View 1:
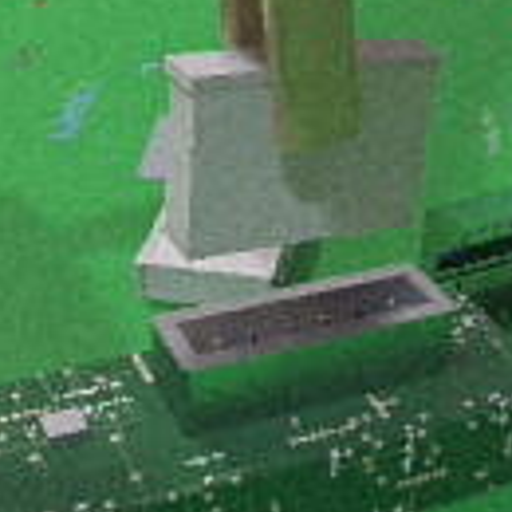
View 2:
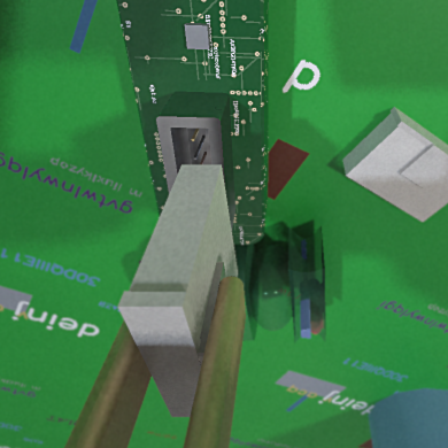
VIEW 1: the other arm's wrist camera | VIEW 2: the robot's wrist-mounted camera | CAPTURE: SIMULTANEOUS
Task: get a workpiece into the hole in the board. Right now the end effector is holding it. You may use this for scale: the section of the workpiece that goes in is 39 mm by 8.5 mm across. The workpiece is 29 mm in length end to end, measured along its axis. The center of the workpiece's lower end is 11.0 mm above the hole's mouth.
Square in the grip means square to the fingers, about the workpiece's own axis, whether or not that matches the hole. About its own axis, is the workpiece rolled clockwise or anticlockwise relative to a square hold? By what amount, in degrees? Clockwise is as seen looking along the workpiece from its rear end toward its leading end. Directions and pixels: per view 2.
0 degrees

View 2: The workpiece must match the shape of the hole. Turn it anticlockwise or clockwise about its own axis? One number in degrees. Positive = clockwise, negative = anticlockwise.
3

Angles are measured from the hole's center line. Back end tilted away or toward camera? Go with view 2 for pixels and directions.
away

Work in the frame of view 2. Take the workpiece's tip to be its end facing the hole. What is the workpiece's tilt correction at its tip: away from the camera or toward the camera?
The tip needs 3° away from the camera.
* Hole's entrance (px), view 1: (307,312)
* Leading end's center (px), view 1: (292,229)
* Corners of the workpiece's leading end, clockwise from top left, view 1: (164,236), (385,200), (413,224), (186,263)
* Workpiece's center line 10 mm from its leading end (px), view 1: (298,170)
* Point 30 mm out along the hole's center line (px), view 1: (316,132)
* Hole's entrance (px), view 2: (196,188)
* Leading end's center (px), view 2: (213,223)
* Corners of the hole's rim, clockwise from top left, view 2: (170,127), (208,128), (218,239), (187,238)
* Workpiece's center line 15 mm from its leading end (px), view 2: (197,288)
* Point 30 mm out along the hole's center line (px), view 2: (156,305)
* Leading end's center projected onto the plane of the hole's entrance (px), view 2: (222,189)
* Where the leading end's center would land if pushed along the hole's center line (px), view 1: (290,290)
